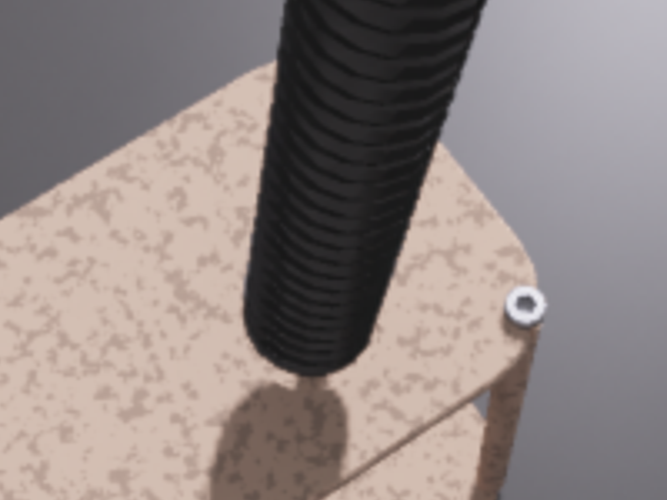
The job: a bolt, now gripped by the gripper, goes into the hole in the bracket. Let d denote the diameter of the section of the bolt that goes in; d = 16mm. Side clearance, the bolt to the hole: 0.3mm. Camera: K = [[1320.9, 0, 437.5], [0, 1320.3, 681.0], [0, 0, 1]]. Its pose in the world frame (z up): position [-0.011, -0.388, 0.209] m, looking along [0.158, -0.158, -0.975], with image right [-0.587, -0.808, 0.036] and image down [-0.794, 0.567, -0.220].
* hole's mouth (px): (311, 330)
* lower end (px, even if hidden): (307, 319)
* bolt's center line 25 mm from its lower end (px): (336, 198)
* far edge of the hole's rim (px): (304, 270)
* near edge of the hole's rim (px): (319, 391)
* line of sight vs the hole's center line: 28 degrees
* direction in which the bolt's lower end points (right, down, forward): [-0.21, 0.22, 0.95]
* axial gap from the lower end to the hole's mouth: 8.9 mm
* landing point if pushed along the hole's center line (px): (311, 353)

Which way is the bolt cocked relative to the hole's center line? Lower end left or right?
left

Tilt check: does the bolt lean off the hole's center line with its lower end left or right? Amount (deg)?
left, 10 degrees

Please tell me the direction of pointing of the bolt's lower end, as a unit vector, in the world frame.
[0.10, 0.15, -0.98]

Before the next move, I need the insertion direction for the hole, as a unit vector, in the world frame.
[0.00, 0.00, -1.00]

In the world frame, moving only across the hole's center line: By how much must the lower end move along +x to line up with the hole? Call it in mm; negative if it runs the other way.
+2.6

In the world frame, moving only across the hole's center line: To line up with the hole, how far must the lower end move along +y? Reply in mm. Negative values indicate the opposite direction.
-1.8

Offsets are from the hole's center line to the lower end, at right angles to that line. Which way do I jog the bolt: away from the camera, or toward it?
away

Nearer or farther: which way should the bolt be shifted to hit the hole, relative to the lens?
Farther

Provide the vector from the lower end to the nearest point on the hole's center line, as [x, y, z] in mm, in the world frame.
[2.6, -1.8, 0.0]
